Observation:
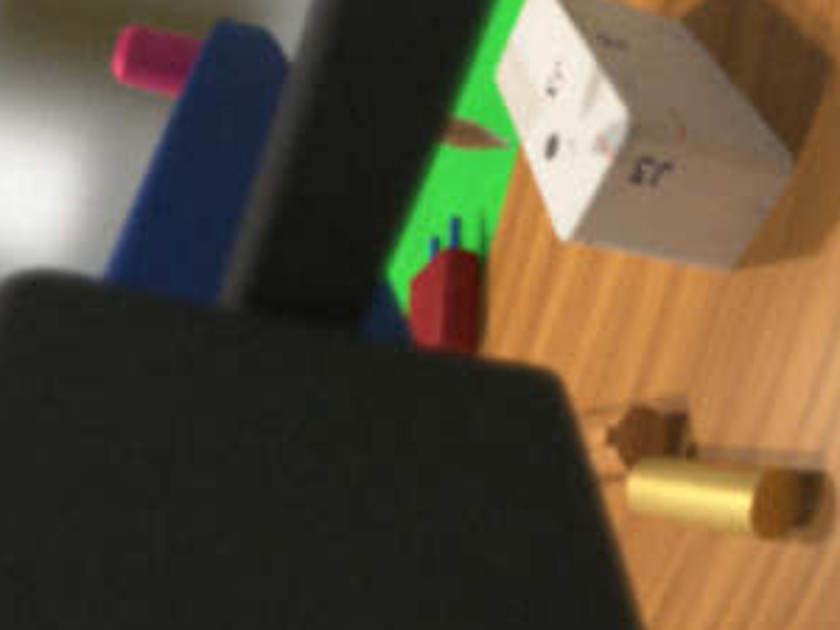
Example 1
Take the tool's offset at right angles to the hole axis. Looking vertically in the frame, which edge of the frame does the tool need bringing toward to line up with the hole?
The top edge

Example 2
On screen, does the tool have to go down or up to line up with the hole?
Up

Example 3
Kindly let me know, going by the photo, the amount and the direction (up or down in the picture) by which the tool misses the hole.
Down, 1.7 mm

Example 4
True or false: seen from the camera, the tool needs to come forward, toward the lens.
False

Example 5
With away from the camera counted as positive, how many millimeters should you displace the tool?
8.8 mm
